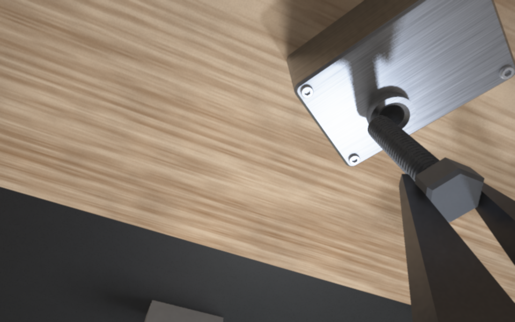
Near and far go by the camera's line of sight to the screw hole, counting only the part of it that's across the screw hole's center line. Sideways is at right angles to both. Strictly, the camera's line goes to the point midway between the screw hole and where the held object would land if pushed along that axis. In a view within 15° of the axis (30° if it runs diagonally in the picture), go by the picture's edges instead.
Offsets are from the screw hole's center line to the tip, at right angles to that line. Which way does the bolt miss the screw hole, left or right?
left
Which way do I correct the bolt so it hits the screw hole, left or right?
right
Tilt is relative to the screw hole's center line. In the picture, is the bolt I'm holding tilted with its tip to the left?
Yes
